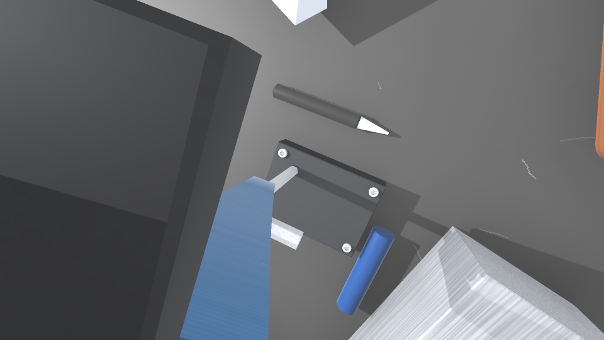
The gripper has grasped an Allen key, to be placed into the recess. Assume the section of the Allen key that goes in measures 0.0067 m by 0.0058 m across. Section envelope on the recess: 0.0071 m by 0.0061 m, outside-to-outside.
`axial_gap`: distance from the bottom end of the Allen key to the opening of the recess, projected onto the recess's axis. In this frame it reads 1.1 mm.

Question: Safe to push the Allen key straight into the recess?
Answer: Yes. It's lined up and straight, so guide it straight in.
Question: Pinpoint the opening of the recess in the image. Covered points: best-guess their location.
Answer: (293, 170)
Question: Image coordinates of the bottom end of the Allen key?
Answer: (293, 170)
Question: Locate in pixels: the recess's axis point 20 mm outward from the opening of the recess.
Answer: (283, 177)
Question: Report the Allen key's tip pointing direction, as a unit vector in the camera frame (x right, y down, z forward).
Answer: [0.24, -0.21, 0.95]
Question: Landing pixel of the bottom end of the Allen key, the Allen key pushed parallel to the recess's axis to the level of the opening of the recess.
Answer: (293, 170)
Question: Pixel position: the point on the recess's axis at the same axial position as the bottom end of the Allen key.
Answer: (293, 170)
